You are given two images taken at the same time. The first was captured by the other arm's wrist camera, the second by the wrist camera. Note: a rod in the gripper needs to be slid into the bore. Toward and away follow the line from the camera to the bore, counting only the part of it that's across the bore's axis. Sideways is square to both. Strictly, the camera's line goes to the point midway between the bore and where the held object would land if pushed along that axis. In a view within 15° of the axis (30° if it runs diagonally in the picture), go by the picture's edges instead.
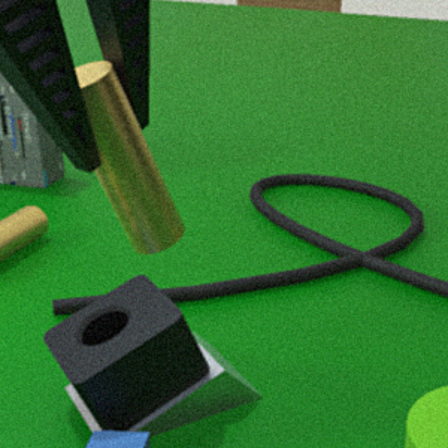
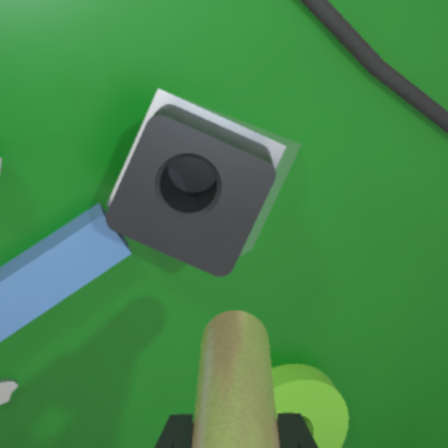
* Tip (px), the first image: (159, 237)
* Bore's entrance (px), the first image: (103, 325)
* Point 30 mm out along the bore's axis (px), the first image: (61, 255)
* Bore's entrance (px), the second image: (188, 186)
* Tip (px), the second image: (235, 342)
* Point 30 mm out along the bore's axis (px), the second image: (178, 217)
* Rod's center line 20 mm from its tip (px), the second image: (235, 390)
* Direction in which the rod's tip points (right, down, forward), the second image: [0.01, -0.13, 0.99]
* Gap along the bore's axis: 0.031 m
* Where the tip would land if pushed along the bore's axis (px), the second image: (235, 291)
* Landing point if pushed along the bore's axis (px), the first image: (196, 311)
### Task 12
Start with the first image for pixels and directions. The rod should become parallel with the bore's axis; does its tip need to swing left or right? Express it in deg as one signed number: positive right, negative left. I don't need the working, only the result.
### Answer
0.9
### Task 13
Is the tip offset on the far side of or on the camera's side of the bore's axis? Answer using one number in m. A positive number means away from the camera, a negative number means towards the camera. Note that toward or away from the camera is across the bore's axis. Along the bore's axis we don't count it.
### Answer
-0.020
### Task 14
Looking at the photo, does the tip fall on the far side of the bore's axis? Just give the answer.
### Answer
No
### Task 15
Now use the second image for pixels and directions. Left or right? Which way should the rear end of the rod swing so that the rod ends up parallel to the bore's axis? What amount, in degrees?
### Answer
0.4° left
